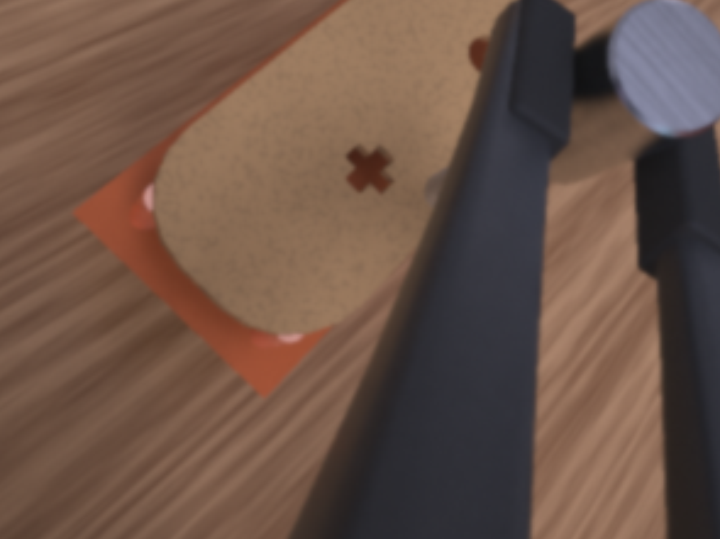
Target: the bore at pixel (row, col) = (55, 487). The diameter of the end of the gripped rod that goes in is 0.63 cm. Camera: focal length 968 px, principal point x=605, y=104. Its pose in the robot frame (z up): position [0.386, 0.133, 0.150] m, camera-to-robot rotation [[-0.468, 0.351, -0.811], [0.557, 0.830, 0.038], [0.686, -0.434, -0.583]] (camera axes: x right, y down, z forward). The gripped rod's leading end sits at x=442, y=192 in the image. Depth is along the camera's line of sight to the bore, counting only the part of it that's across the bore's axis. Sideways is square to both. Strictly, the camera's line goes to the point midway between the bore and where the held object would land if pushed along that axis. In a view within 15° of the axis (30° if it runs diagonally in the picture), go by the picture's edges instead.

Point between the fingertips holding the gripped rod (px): x=605, y=75
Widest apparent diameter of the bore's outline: 43 px
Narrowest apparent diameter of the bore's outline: 35 px
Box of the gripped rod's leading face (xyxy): [423, 173, 460, 211]
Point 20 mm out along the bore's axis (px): x=542, y=19
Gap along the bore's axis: 9.1 mm
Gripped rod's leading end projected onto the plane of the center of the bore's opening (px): x=419, y=202
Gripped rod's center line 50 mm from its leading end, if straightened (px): x=617, y=110

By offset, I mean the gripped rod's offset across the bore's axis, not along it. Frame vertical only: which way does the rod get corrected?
Toward the top

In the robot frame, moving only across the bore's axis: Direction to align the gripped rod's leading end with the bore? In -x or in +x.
-x

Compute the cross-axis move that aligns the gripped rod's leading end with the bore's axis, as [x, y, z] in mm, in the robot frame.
[-26.1, -15.3, 8.7]

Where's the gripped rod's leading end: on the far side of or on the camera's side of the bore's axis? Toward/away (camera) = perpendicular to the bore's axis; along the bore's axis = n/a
Camera's side

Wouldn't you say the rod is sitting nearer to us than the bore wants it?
Yes

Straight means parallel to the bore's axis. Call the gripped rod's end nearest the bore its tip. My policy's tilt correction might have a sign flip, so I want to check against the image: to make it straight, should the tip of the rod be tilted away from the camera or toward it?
The tip should be tilted toward the camera.

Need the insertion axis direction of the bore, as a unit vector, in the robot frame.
[-0.28, -0.06, -0.96]
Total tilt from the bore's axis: 9 degrees
